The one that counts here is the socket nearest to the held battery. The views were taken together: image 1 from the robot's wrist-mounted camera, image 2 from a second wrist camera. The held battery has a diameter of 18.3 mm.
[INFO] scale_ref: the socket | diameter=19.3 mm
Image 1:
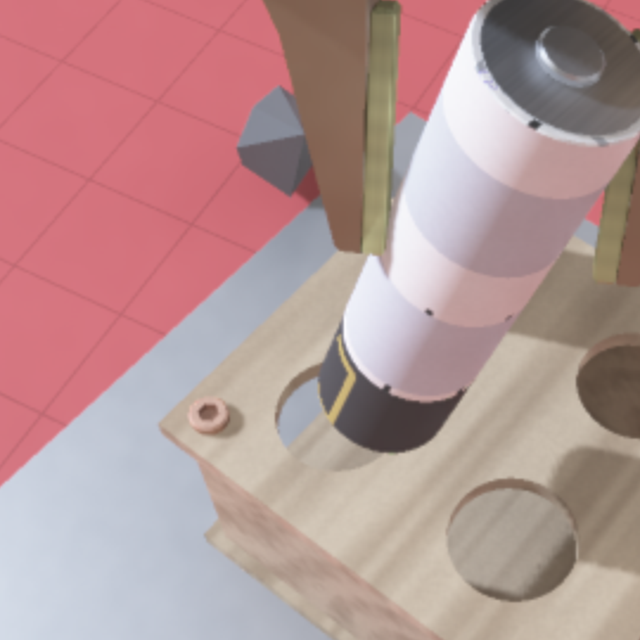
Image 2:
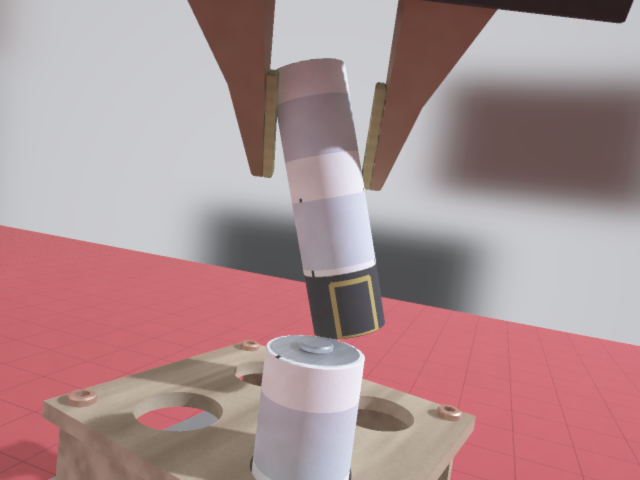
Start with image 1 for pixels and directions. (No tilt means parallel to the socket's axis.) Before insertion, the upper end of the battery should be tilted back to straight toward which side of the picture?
Left

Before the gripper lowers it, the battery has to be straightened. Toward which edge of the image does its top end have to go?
Left

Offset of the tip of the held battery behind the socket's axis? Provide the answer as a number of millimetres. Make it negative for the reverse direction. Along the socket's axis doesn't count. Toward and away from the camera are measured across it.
-8

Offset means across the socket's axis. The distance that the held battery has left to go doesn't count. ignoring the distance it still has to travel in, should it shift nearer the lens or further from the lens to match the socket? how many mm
further from the lens, 8 mm

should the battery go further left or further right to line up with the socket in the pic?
further left

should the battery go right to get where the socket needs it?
no
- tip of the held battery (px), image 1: (383, 393)
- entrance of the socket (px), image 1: (339, 414)
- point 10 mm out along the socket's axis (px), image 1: (334, 380)
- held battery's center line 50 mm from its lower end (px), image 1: (510, 165)
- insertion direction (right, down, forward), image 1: [-0.05, 0.49, 0.87]
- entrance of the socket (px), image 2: (374, 412)
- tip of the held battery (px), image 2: (349, 328)
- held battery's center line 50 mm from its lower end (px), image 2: (317, 131)
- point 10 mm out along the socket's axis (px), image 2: (380, 373)
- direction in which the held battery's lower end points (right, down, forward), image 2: [0.16, 0.98, 0.09]
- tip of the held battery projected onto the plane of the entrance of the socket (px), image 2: (340, 398)
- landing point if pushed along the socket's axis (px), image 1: (387, 455)

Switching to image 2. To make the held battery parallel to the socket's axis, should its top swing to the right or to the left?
right

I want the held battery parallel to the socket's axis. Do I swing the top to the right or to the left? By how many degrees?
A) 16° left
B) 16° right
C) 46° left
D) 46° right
B

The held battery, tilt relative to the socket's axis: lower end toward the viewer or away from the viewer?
away

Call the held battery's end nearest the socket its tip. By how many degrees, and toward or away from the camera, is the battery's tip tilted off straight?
3 degrees, away from the camera.
